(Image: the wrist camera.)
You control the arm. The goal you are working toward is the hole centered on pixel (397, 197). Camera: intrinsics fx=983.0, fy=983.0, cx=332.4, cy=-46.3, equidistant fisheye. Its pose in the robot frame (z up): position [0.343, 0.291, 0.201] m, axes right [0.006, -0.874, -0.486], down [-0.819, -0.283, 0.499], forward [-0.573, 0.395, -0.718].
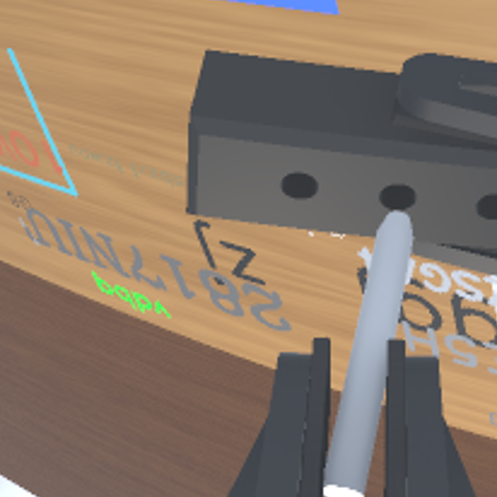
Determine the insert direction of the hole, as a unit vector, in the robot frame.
[-0.06, 0.44, -0.90]

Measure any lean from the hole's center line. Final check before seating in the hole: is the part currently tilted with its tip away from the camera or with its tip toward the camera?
It is tilted with its tip 7° toward the camera.

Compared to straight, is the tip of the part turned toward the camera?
Yes

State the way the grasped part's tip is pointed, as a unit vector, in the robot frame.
[0.06, 0.31, -0.95]

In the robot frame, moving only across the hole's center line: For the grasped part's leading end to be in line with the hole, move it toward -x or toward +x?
-x

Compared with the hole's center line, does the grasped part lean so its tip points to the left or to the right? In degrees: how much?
right, 9 deg

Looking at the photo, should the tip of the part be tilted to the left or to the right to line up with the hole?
To the left.

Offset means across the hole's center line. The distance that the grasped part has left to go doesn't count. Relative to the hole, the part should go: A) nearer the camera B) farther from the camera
B

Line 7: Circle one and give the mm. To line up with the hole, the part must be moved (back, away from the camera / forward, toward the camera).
Back, away from the camera, 7.9 mm

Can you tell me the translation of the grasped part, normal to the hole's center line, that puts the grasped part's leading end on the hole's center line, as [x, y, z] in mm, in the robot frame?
[-7.8, -0.5, 0.3]
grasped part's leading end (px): (398, 218)
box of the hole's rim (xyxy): [378, 184, 416, 210]
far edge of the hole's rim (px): (397, 210)
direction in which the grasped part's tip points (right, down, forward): [0.20, -0.61, 0.77]
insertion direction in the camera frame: [0.05, -0.52, 0.85]
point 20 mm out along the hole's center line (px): (397, 313)
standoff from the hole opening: 11.4 mm
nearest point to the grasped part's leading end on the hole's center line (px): (397, 260)
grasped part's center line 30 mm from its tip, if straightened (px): (397, 430)
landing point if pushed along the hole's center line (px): (398, 155)
